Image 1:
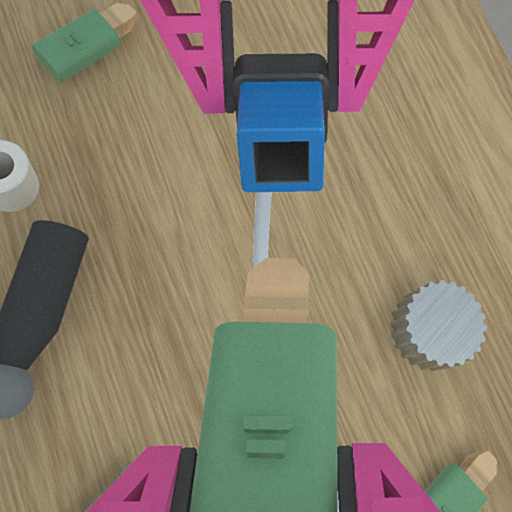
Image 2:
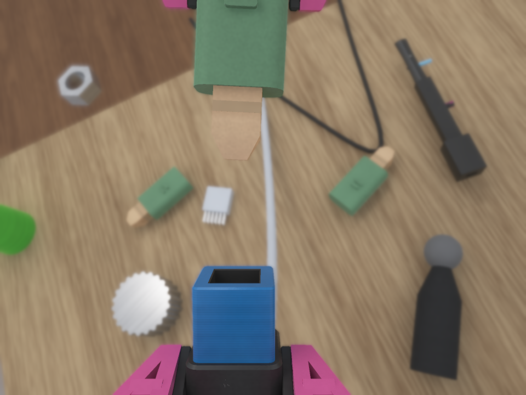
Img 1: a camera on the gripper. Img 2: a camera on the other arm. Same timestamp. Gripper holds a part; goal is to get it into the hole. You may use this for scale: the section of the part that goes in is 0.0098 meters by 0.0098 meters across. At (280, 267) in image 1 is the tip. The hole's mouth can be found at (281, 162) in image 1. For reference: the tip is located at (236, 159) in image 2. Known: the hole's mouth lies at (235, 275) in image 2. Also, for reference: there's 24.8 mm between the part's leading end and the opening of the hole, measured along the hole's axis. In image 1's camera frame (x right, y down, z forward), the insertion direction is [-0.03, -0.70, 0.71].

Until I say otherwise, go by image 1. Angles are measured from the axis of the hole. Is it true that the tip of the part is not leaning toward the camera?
No
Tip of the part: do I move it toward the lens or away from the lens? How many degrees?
Away from the lens, 3°
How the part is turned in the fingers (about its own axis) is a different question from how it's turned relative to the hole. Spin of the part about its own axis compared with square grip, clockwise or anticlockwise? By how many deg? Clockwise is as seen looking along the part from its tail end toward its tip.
clockwise, 1°
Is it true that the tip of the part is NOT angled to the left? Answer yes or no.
yes
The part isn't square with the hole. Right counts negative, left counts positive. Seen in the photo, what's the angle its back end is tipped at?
3°
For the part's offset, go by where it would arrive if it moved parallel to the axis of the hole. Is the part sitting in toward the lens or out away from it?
out
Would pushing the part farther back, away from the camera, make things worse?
Yes
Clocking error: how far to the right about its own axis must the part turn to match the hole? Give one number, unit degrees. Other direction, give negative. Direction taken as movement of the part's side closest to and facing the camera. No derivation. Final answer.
0
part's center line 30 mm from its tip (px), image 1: (269, 442)
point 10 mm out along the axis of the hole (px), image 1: (281, 199)
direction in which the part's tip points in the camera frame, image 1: [0.02, -0.74, 0.68]
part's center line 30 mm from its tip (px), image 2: (242, 15)
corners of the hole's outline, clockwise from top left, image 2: (215, 269), (259, 269), (259, 282), (209, 282)
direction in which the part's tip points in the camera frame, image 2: [-0.05, 1.00, 0.05]
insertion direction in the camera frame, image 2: [0.00, 0.99, 0.10]
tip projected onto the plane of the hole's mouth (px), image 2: (236, 273)
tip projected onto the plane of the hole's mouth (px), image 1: (281, 168)
